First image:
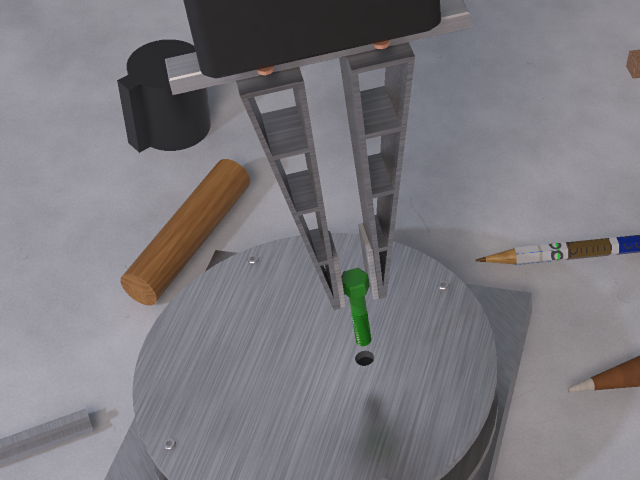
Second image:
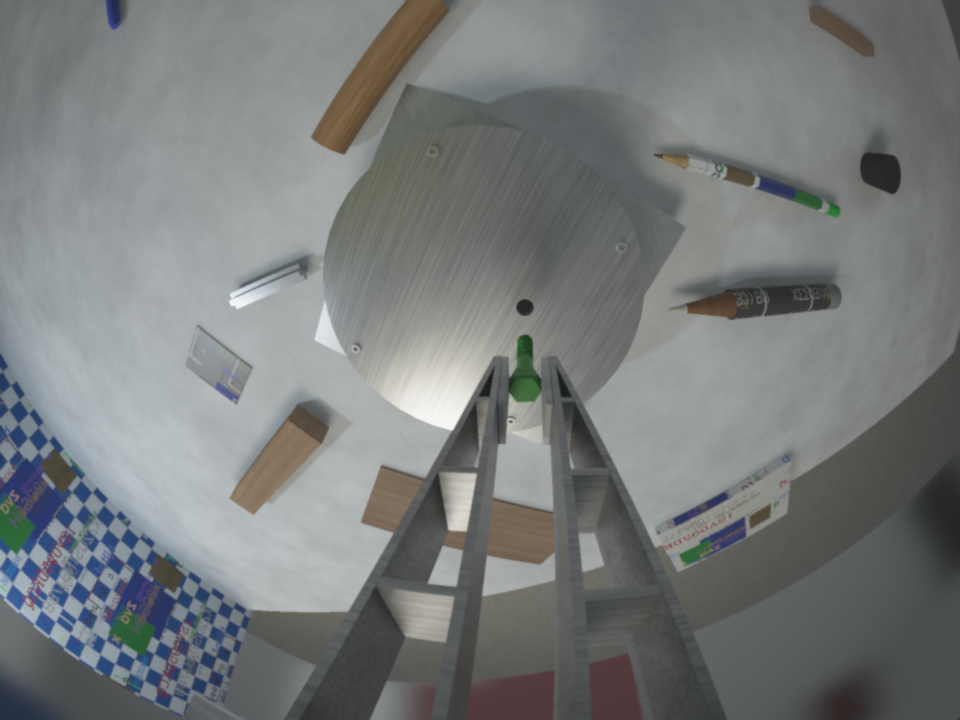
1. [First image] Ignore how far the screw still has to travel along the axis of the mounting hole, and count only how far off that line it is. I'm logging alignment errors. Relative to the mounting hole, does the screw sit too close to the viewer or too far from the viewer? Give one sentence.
It sits too close to the viewer.

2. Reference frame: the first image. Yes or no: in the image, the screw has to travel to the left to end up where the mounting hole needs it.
Yes

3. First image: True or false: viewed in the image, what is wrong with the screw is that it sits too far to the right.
True
